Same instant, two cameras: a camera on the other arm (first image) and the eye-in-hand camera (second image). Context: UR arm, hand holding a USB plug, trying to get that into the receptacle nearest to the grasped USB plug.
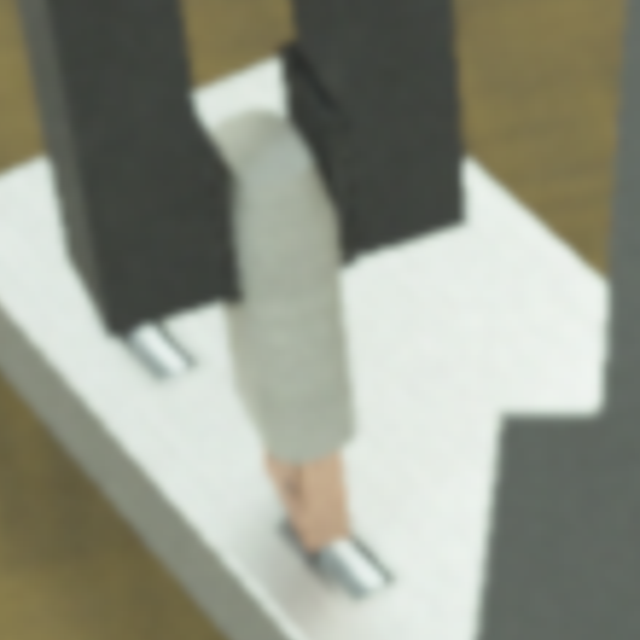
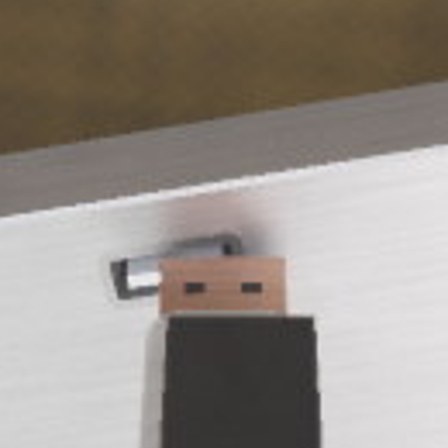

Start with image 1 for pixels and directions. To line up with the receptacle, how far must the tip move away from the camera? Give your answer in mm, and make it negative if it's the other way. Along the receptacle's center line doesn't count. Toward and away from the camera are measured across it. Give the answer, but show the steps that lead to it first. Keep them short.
Image 1: tip at (308, 504), receptacle at (341, 553)
Image 2: tip at (223, 275), receptacle at (173, 271)
Let g be the gap along the axis, d the offset away from image 1's camera, and s the offset to the right in image 1
s ≈ -2.5 mm
In image 1 it looks 4.9 mm out along the axis: 0.69 g + 0.73 d = 4.9
In image 2 it looks 4.8 mm across the axis (right is positive): 0.97 d - 0.22 s = 4.8
Solving: g = 2.5 mm, d = 4.4 mm
Final answer: -4.4

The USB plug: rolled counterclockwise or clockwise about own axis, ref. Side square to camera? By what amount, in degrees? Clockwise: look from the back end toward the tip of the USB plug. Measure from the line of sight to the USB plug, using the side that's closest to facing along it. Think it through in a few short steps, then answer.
Across its tip, its midline runs from (285, 512) to (330, 496)
Square to the camera, that would run from (284, 507) to (332, 500)
So it's rolled about 16° counterclockwise
Final answer: counterclockwise, 16°

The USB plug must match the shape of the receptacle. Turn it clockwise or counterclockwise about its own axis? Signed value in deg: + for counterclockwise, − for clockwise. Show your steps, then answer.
Across its tip, its midline runs from (285, 512) to (330, 496)
Matched to the receptacle, that would run from (287, 514) to (328, 493)
So it's rolled about 10° clockwise
Final answer: 10
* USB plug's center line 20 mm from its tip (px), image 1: (287, 348)
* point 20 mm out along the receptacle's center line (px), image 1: (322, 399)
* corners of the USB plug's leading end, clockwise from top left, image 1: (262, 471), (307, 455), (354, 538), (308, 554)
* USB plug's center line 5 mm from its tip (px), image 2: (223, 304)
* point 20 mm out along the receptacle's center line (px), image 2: (168, 391)
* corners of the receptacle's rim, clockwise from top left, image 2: (107, 261), (230, 241), (238, 281), (118, 300)
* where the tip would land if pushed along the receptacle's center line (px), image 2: (223, 261)
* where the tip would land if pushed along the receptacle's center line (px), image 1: (310, 523)
